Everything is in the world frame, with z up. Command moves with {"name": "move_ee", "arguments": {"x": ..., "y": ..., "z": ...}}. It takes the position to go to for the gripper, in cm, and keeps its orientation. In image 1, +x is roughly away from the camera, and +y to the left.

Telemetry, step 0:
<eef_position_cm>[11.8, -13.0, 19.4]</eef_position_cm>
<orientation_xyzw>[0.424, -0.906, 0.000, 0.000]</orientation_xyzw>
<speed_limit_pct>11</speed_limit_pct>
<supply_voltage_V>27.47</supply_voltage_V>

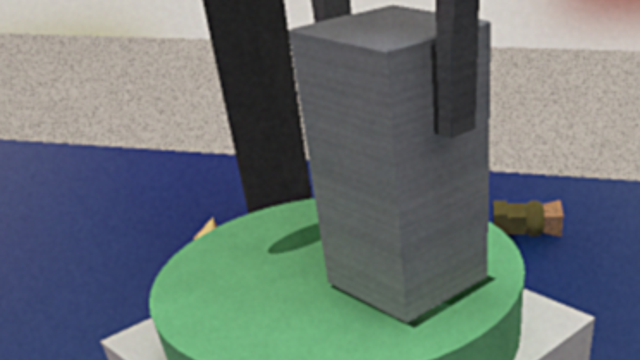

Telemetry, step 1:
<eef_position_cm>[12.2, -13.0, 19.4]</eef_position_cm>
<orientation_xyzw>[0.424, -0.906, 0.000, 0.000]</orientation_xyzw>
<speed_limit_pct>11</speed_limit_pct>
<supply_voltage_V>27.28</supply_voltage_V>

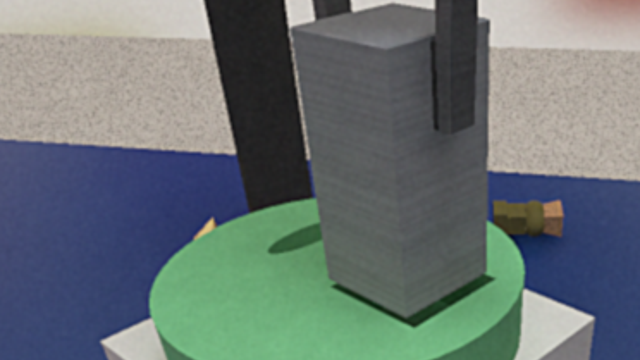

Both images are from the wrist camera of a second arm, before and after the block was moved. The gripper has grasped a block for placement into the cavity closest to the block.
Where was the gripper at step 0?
[11.8, -13.0, 19.4]
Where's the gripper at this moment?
[12.2, -13.0, 19.4]
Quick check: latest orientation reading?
[0.424, -0.906, 0.000, 0.000]
